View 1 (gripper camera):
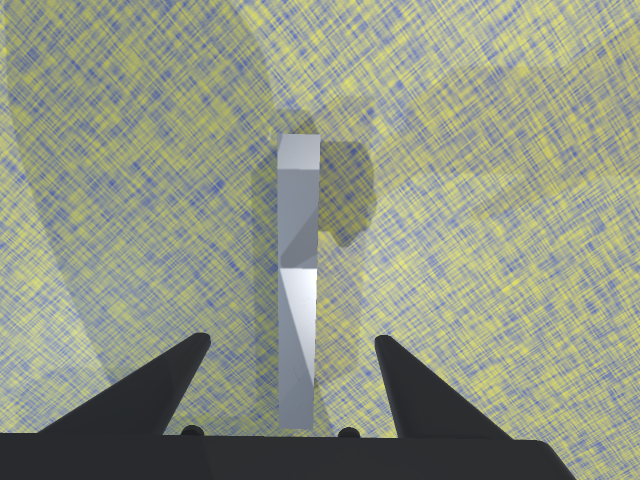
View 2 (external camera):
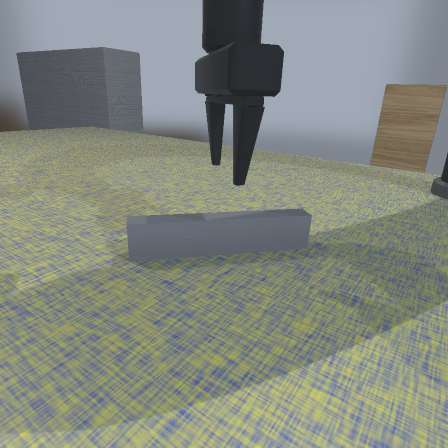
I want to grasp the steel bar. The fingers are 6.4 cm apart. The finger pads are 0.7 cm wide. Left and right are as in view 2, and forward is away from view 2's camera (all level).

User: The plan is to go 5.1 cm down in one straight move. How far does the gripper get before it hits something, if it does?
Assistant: All the way
